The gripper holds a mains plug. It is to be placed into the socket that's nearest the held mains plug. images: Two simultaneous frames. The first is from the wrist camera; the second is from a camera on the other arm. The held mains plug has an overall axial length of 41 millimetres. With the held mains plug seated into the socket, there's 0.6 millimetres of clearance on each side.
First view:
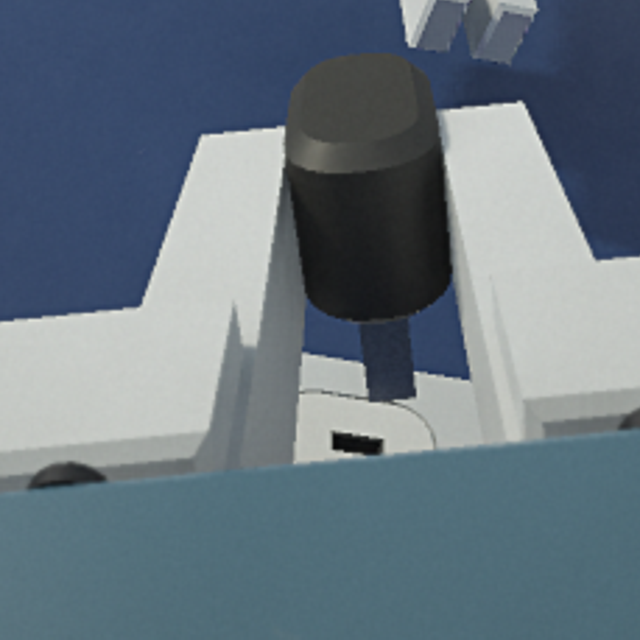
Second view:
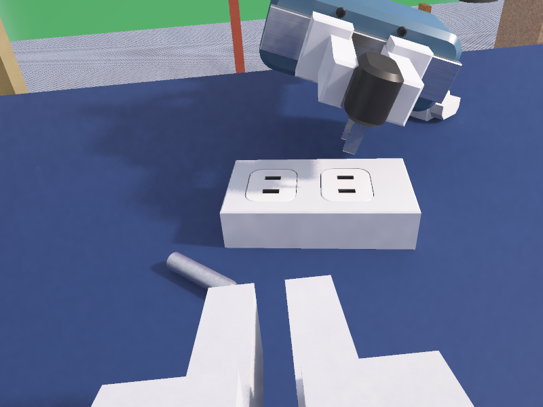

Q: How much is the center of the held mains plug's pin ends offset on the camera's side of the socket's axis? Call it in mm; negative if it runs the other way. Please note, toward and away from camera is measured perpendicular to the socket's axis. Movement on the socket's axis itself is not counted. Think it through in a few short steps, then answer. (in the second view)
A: The second view: leading end at (347, 146), socket at (346, 184)
The first view: leading end at (390, 362), socket at (358, 480)
Let g be the gap along the axis, d the offset away from the second view's camera, and s the offset to the right in the second view
s ≈ 0.0 mm
In the second view it looks 18.0 mm out along the axis: 0.85 g + 0.53 d = 18.0
In the first view it looks 14.6 mm out along the axis: 0.68 g - 0.72 d - 0.12 s = 14.6
Solving: g = 21.3 mm, d = -0.2 mm
So: 0.2

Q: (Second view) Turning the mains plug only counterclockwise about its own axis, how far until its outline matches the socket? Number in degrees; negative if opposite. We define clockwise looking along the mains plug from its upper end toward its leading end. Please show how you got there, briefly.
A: Across its leading end, its midline runs from (341, 144) to (354, 147)
Matched to the socket, that would run from (341, 144) to (354, 147)
So it's rolled about 0°
So: 0

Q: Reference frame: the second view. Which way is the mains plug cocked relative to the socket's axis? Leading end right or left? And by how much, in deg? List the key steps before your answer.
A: Leading end at (347, 146)
30 mm back along its center line: (372, 87)
If it were straight, that would be at (350, 84)
The difference has a component of 22.2 px right
At about 2.35 px/mm, that's 22.2 / 2.35 = 9.4 mm
Its upper end leans asin(9.4 / 30) = 18° that way, so its leading end points left
So: left, 18°

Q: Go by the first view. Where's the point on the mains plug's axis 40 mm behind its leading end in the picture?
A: (359, 101)

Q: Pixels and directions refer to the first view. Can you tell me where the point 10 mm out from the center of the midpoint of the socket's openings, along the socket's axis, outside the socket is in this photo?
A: (372, 427)

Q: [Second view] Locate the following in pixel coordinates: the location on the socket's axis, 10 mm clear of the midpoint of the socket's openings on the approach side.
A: (346, 166)

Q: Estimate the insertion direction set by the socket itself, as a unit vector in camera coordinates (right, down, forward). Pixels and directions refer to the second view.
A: [0.06, 0.82, 0.56]

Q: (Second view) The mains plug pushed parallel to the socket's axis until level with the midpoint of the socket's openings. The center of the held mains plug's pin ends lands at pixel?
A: (346, 184)

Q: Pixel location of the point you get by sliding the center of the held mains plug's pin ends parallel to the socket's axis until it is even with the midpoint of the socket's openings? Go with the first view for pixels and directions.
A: (357, 480)
